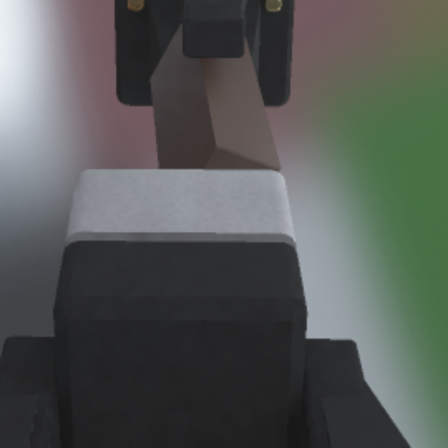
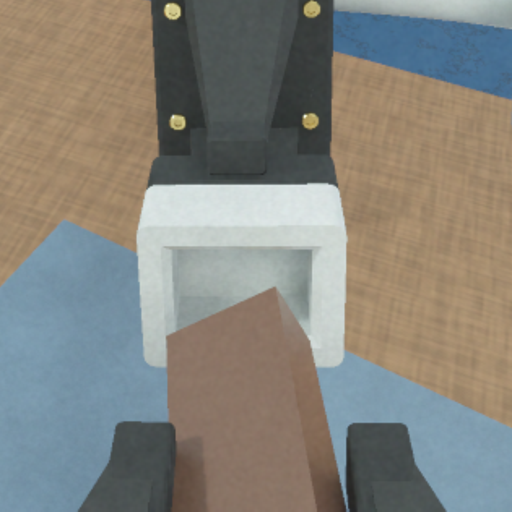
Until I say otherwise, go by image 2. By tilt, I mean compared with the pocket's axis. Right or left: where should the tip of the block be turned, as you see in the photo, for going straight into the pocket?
right

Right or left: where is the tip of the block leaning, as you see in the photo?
left

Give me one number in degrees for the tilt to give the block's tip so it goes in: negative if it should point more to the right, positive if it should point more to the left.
-6°

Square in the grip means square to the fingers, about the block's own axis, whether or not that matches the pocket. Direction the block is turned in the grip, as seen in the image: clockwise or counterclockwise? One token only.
counterclockwise

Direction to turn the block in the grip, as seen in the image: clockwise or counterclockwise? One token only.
clockwise

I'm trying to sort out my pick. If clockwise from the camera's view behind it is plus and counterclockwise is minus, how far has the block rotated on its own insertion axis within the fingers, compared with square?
-26°

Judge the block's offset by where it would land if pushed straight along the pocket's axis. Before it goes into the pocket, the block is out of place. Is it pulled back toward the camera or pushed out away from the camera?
Pulled back

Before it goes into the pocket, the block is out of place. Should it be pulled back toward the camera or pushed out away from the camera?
Pushed out

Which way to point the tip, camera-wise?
Away from the camera.

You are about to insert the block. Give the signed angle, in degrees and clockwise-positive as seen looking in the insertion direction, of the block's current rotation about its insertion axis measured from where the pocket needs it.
-26°

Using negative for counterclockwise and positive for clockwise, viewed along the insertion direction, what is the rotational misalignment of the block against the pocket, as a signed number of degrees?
-26°

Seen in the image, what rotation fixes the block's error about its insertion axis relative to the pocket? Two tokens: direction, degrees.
clockwise 26
